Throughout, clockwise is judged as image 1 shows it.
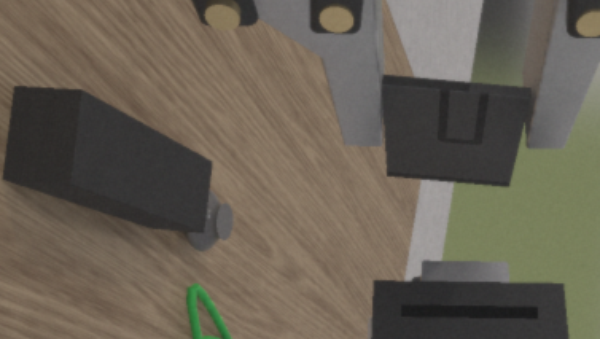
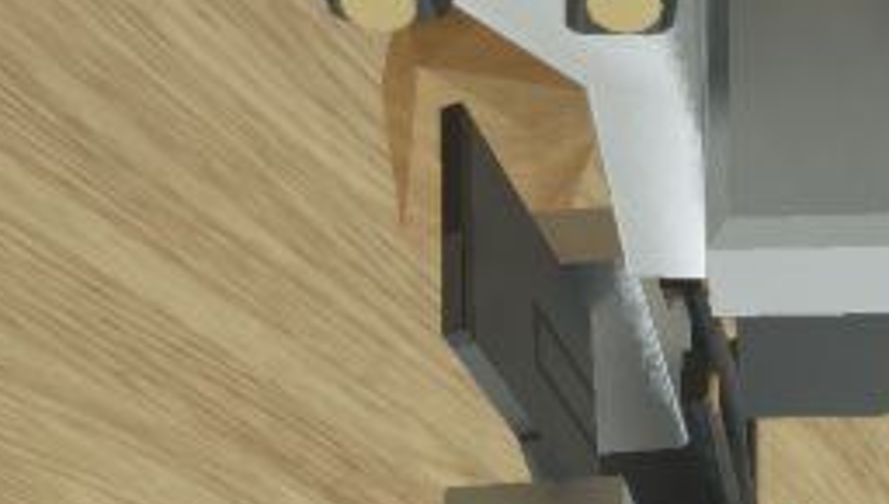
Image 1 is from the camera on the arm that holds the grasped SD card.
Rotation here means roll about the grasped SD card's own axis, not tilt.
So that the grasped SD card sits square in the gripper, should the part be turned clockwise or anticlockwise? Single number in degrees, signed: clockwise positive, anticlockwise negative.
-5
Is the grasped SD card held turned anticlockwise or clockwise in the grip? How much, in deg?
5° clockwise
